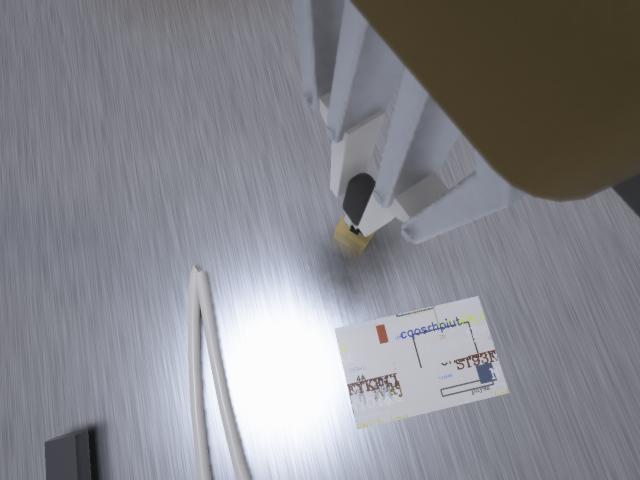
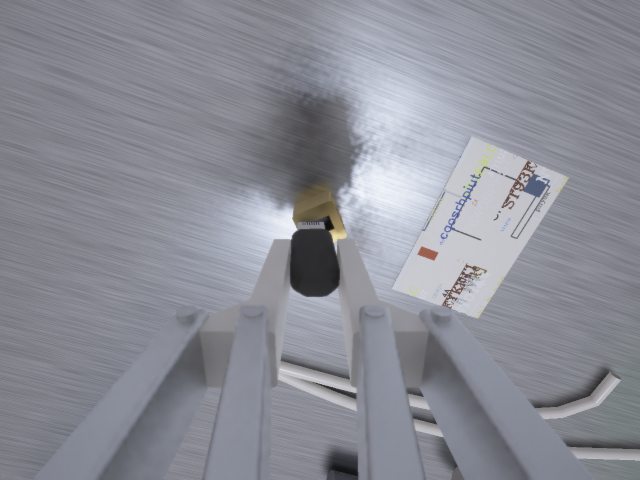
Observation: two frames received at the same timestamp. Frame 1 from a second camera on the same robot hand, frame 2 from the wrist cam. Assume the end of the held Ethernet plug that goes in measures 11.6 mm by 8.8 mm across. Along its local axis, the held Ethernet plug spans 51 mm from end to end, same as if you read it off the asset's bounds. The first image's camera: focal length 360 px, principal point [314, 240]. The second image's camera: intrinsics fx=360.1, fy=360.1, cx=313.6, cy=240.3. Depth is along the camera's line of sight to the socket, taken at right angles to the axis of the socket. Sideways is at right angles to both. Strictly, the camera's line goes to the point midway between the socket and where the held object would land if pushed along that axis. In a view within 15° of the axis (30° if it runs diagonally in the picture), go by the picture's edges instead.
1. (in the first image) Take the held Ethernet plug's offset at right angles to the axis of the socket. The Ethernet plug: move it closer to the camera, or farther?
Closer

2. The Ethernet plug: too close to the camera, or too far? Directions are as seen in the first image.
Too far

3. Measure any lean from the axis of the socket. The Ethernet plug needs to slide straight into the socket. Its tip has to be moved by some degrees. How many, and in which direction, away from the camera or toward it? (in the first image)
2 degrees, toward the camera.

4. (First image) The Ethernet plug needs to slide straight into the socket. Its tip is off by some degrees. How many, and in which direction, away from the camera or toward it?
2 degrees, away from the camera.

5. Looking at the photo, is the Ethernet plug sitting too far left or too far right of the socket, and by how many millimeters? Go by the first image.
Too far left, 3.5 mm

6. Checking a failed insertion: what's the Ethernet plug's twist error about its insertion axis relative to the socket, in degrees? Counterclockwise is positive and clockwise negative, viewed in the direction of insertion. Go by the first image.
-24°

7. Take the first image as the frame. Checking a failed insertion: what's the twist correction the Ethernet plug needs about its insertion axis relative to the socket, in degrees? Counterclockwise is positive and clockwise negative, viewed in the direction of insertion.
24°
